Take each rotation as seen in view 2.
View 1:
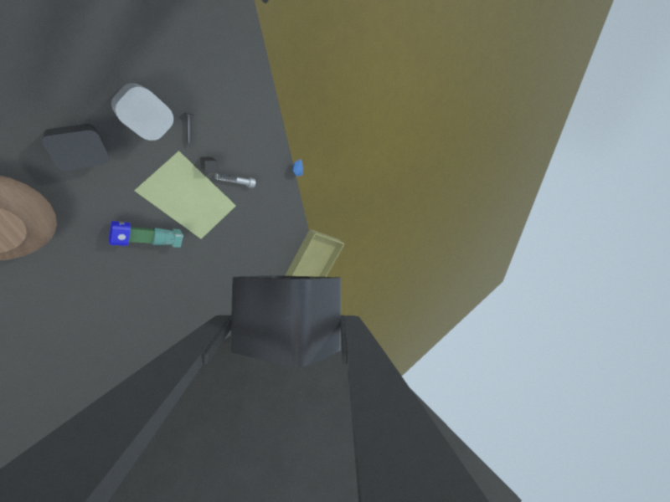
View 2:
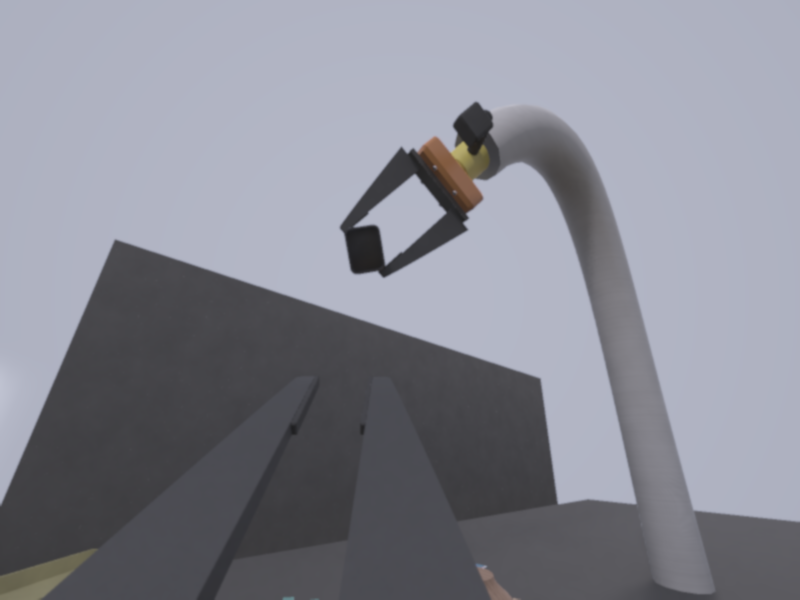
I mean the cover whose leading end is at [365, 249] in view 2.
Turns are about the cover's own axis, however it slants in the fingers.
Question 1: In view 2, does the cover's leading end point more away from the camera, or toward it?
toward
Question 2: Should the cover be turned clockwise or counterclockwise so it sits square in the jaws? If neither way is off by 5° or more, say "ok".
counterclockwise
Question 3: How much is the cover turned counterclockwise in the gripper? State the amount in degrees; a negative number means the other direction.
-32
